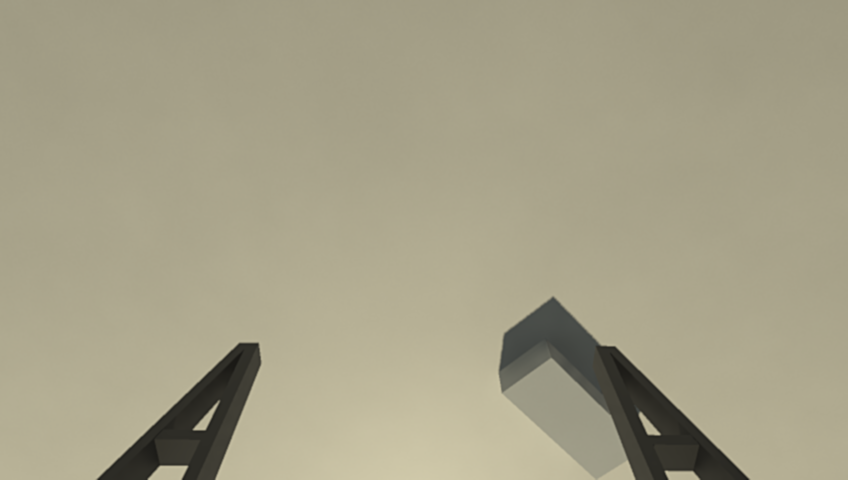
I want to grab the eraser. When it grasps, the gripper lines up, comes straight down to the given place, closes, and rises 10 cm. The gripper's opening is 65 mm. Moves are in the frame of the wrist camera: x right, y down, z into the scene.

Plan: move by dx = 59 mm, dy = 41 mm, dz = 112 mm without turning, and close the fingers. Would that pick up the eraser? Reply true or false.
true

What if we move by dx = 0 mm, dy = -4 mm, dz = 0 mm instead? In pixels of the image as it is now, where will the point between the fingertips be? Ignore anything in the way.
[426, 336]
